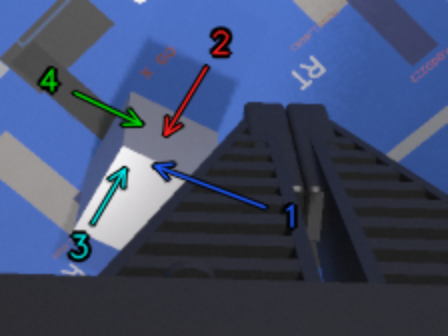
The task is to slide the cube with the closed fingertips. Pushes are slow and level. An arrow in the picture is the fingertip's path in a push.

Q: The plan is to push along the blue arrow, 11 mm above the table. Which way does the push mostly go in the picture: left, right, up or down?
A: left

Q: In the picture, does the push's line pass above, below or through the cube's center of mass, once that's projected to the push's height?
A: Through it

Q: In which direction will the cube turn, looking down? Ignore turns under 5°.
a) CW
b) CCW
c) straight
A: c
